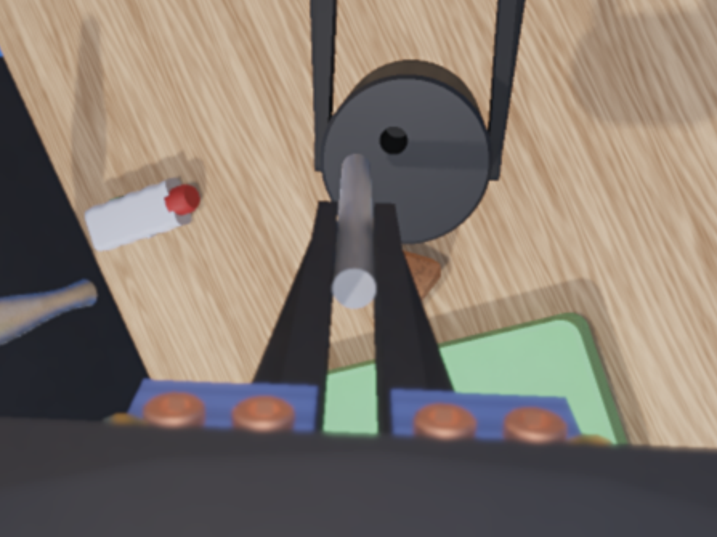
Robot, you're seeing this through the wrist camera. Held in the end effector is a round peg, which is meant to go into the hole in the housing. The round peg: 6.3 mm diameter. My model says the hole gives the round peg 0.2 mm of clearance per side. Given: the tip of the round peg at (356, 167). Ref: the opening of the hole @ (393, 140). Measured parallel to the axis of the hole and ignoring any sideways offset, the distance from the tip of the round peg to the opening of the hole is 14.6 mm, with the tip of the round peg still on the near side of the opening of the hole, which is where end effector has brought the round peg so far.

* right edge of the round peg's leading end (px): (370, 167)
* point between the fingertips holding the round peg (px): (355, 226)
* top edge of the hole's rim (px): (393, 126)
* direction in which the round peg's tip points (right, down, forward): [0.03, -0.34, 0.94]
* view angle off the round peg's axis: 14°
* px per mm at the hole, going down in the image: 4.3
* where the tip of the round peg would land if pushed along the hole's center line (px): (361, 156)

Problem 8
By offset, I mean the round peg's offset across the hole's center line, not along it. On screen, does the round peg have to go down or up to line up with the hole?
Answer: Up

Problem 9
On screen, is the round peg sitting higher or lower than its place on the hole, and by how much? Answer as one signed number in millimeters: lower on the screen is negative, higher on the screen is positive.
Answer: -3.8 mm

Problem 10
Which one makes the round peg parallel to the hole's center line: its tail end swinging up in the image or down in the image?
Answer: up

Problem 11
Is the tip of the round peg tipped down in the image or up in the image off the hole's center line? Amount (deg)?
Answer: up, 3°

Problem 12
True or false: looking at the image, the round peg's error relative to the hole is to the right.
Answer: False

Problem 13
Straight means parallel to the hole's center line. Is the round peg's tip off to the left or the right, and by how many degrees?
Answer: The left, 4°

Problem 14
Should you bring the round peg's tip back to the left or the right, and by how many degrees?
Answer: The right, 4°
